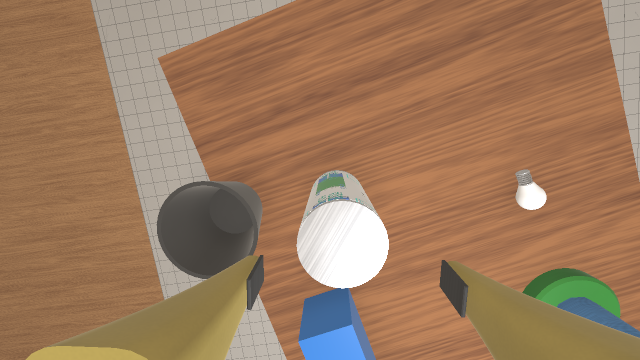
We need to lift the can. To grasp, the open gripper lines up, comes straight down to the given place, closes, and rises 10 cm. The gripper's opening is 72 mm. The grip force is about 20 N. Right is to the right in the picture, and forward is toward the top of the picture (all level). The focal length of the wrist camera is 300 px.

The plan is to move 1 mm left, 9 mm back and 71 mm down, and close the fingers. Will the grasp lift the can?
Yes.

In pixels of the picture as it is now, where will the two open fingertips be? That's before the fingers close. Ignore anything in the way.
(285, 231) and (397, 233)

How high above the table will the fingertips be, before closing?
113 mm

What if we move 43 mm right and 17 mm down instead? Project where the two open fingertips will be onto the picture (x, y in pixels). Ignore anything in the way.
(362, 252) and (520, 256)

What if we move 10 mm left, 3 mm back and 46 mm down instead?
(263, 235) and (391, 238)
